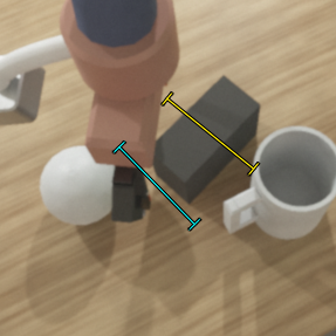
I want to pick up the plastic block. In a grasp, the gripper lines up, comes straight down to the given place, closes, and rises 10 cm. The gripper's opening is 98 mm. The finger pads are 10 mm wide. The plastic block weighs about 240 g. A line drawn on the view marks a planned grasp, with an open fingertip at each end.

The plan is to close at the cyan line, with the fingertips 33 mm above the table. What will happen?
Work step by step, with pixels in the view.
Open fingertips: (119, 147) and (194, 224)
Way in: clear.
Between the pads: nothing. They close 6 mm to the side of it.
Answer: The fingers miss it, and close on air.
